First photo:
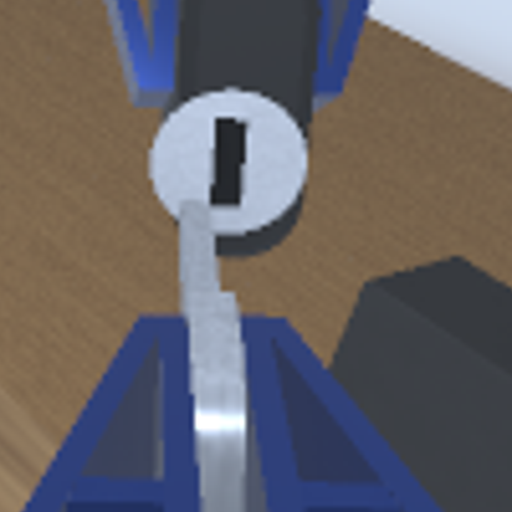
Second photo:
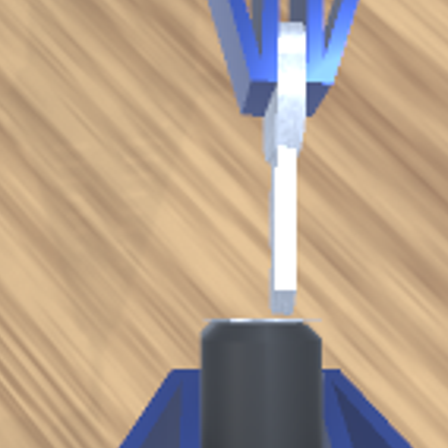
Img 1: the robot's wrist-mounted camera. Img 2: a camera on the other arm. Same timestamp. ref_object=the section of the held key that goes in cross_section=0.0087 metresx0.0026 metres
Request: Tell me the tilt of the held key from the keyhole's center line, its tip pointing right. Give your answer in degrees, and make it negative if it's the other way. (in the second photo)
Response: -1
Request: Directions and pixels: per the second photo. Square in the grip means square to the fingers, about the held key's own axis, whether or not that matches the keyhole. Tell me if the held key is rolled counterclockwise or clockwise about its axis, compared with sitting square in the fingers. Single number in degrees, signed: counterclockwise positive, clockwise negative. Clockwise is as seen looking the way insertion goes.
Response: 0
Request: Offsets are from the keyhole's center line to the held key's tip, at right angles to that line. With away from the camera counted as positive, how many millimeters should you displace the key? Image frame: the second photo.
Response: -7 mm
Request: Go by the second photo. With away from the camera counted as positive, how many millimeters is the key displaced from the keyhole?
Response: 7 mm
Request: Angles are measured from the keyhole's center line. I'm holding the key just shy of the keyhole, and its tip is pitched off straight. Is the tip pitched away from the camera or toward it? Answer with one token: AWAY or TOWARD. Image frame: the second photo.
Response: TOWARD
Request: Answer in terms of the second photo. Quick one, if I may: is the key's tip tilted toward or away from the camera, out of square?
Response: Toward
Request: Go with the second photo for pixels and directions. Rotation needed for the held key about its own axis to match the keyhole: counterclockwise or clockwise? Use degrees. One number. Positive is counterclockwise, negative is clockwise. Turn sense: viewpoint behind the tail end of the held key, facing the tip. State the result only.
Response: -1
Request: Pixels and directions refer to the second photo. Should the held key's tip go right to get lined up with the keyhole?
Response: no
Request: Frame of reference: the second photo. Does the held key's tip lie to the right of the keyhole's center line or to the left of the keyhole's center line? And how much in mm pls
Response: 2 mm right
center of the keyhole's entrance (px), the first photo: (228, 163)
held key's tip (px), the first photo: (192, 226)
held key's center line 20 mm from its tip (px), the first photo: (202, 347)
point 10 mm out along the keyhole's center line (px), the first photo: (238, 210)
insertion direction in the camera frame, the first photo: [0.00, -0.34, 0.94]
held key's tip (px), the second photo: (281, 314)
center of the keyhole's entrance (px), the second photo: (262, 319)
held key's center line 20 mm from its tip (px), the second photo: (282, 166)
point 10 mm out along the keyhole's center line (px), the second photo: (262, 239)
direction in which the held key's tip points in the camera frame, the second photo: [-0.02, 0.99, -0.13]
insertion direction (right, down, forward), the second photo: [0.00, 1.00, -0.09]
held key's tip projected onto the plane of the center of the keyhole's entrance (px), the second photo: (281, 318)
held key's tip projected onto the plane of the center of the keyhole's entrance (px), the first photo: (192, 224)
